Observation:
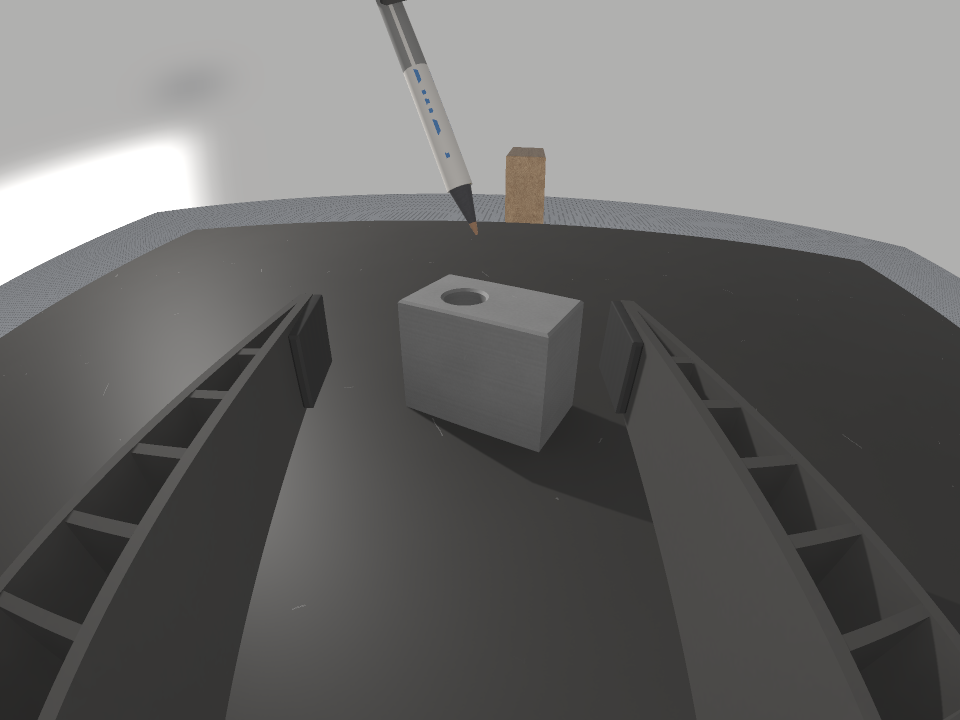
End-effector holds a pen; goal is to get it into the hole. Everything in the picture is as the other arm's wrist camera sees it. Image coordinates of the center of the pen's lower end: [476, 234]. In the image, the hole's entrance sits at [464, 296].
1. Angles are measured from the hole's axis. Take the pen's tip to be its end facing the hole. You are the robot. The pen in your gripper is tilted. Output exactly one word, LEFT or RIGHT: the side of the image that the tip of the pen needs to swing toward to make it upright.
LEFT
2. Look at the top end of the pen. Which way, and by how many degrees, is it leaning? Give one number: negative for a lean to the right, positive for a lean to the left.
+19°
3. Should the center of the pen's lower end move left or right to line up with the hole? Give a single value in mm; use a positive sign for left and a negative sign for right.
4.2
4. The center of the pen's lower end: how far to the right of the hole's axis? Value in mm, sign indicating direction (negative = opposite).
4.2
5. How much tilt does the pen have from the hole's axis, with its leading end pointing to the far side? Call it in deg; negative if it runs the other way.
-19
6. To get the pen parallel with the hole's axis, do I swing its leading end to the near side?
No
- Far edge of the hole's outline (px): [465, 289]
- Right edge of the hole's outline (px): [486, 296]
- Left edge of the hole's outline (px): [443, 296]
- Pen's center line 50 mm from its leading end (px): [428, 103]
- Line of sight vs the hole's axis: 69 degrees
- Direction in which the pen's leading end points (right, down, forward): [0.33, 0.93, 0.17]
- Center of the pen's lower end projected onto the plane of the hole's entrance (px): [476, 296]
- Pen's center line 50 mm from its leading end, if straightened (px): [477, 85]
